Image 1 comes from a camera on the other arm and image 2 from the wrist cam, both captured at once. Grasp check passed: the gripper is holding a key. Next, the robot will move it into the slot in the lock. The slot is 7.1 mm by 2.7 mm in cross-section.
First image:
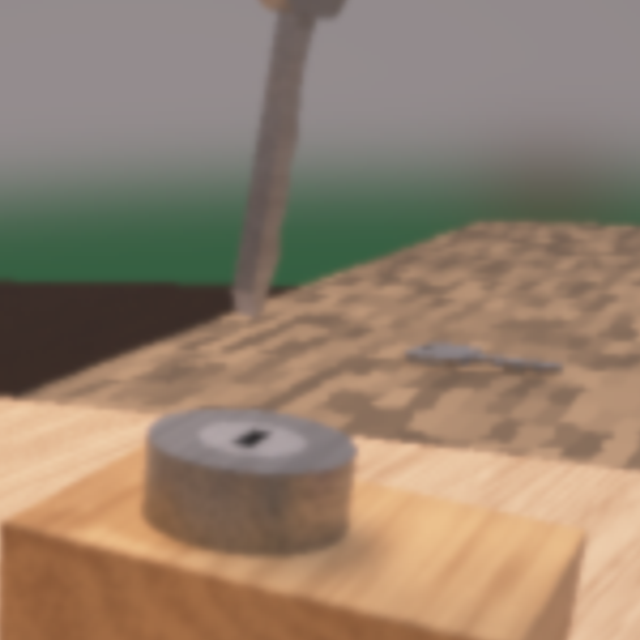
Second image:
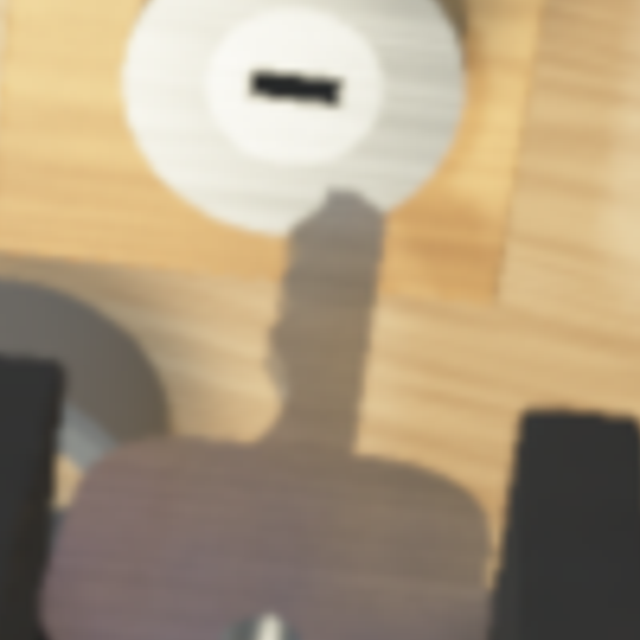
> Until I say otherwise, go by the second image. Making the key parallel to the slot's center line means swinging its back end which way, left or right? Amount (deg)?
Right, 2 degrees
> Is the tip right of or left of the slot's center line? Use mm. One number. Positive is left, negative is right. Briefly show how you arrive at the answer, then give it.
Tip at (340, 204), slot at (295, 87)
Gap along the axis ≈ 15.5 mm
Pushed straight in, it lands at (352, 93)
Its miss has a component of 57.6 px right
Scale that way ≈ 13.69 px/mm
Offset = 57.6 / 13.69 = 4.2 mm
=> -4.2
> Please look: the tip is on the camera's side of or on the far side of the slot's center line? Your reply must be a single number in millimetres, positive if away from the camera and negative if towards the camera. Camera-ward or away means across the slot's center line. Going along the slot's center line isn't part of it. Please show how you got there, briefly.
The second image: tip at (340, 204), slot at (295, 87)
The first image: tip at (249, 314), slot at (252, 438)
Let g be the gap along the axis, d the offset away from the second image's camera, and s the offset to the right in the second image
s ≈ 4.2 mm
In the second image it looks 7.4 mm out along the axis: 0.48 g + 0.88 d - 0.02 s = 7.4
In the first image it looks 13.7 mm out along the axis: 0.96 g + 0.1 d - 0.27 s = 13.7
Solving: g = 15.4 mm, d = 0.1 mm
=> 0.1
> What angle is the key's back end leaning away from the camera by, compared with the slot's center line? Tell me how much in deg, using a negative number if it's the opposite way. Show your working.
If it were straight, the key would be seen about 31° from end-on
It's seen about 27° from end-on
Its back end leans 31 - 27 = 4° towards the camera, so its tip points away from the camera
=> -4
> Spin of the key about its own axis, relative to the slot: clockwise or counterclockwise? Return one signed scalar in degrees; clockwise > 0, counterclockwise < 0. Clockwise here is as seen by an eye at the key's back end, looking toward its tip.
-1
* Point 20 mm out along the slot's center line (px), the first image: (266, 270)
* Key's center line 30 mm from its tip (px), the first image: (293, 46)
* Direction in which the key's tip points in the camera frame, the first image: [-0.14, 0.92, 0.37]
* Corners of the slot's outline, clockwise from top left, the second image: (248, 65), (345, 76), (340, 109), (244, 97)
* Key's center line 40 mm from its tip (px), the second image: (281, 538)
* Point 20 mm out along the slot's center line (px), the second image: (273, 232)
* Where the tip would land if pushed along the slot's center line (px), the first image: (238, 447)
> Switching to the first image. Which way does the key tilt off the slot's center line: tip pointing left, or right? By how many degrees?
Left, 5 degrees
